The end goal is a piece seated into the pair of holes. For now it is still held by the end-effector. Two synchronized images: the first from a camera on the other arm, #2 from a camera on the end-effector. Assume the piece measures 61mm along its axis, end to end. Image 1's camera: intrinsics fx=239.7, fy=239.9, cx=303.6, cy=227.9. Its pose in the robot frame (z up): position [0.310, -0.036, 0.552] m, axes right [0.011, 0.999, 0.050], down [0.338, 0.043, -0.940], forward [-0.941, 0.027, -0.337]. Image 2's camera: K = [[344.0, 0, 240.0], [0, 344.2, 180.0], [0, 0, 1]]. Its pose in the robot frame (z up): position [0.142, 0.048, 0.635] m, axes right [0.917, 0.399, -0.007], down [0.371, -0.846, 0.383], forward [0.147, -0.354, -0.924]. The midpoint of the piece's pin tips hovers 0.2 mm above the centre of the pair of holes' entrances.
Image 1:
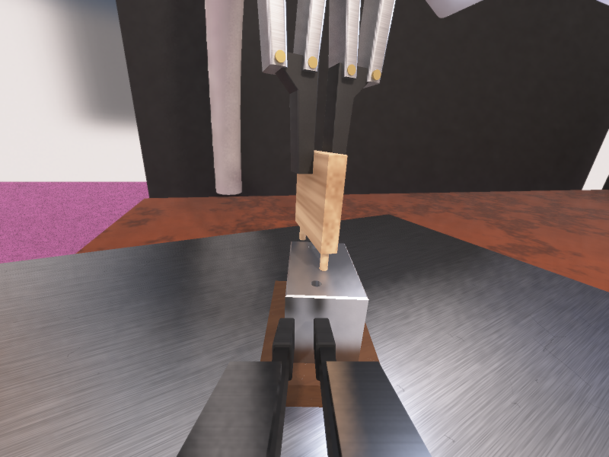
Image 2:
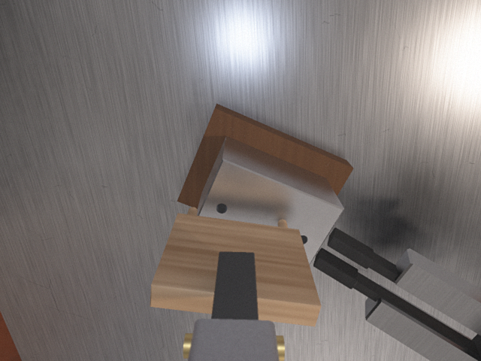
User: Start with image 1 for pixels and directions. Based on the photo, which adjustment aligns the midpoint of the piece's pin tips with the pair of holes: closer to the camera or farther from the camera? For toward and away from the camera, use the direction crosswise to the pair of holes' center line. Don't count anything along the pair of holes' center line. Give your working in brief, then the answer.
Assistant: Image 1: leading end at (311, 252), pair of holes at (313, 262)
Image 2: leading end at (237, 216), pair of holes at (262, 224)
Let g be the gap along the axis, d the offset away from image 1's camera, and s the offset to the right in image 1
s ≈ -1.9 mm
In image 1 it looks 6.1 mm out along the axis: 0.89 g + 0.46 d = 6.1
In image 2 it looks -11.7 mm across the axis (right is positive): -0.82 d + 0.57 s = -11.7
Solving: g = 0.2 mm, d = 12.9 mm
Final answer: Closer

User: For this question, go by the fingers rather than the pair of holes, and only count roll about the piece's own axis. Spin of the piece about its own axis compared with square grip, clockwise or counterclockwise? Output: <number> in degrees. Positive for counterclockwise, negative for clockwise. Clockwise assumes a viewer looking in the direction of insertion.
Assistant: -7

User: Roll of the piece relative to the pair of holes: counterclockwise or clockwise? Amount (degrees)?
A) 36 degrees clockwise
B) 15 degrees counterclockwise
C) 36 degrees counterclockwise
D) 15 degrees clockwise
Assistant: B

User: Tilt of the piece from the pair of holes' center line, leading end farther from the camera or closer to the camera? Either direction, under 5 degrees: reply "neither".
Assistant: neither
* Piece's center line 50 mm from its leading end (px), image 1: (316, 172)
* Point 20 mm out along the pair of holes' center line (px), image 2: (265, 247)
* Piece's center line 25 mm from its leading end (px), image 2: (237, 245)
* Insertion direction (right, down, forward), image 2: [0.01, -0.38, 0.92]
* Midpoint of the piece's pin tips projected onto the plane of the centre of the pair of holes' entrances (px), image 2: (237, 216)
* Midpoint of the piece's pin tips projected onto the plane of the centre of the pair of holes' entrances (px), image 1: (311, 252)
